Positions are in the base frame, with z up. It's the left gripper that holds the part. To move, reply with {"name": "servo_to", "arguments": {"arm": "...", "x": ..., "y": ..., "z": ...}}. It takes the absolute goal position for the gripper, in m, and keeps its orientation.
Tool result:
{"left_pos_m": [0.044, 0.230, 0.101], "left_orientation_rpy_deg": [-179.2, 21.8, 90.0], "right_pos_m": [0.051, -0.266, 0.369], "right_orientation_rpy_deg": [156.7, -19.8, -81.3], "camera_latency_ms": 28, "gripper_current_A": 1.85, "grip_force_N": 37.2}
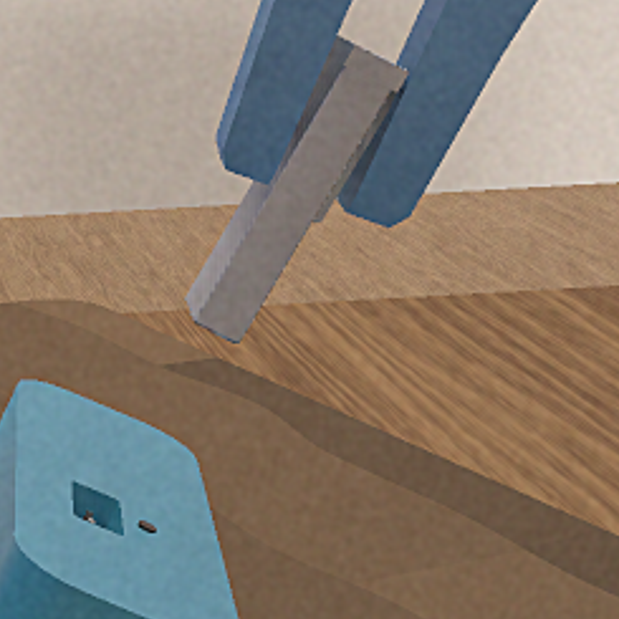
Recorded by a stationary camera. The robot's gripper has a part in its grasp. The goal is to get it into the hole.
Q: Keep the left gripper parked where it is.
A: {"name": "servo_to", "arguments": {"arm": "left", "x": 0.044, "y": 0.230, "z": 0.101}}
